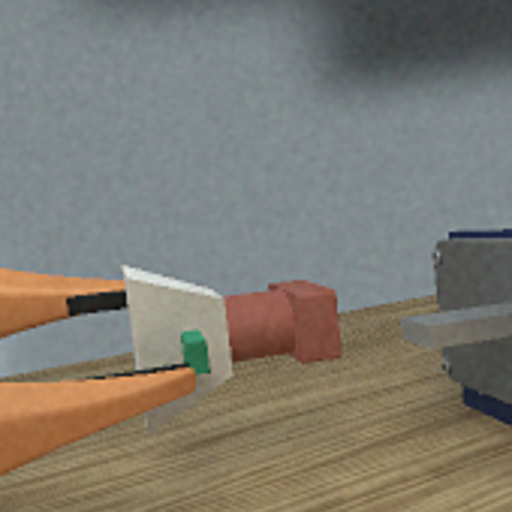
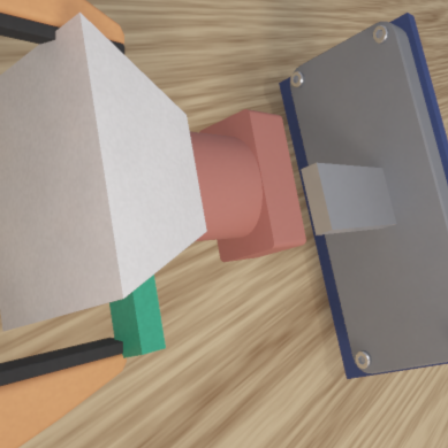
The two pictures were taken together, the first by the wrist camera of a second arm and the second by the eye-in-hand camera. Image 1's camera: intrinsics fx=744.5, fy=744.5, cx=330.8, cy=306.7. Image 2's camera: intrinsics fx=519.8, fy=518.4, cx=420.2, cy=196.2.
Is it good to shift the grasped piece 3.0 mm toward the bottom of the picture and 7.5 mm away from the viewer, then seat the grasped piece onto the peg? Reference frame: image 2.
Not yet. Turn the grasped piece 2.0 degrees anticlockwise, as seen from its back end. Then make that move, and push it straight on.
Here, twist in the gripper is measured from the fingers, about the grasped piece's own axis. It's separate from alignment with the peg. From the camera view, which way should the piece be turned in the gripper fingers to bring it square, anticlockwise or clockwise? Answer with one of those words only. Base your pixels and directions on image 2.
clockwise
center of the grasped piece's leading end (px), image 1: (321, 316)
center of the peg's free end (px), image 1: (415, 333)
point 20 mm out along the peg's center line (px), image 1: (345, 343)
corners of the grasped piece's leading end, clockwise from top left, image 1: (303, 278), (336, 289), (342, 358), (308, 338)
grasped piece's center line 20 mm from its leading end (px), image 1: (245, 326)
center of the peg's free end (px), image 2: (316, 199)
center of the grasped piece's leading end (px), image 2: (268, 187)
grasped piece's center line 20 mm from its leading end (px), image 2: (193, 186)
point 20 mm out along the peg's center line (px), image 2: (262, 199)
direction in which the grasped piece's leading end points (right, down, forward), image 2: [0.49, 0.00, 0.87]
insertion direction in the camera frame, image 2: [0.49, 0.00, 0.87]
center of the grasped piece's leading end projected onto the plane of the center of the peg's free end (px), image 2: (337, 188)
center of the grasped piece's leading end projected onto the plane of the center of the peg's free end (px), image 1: (411, 303)
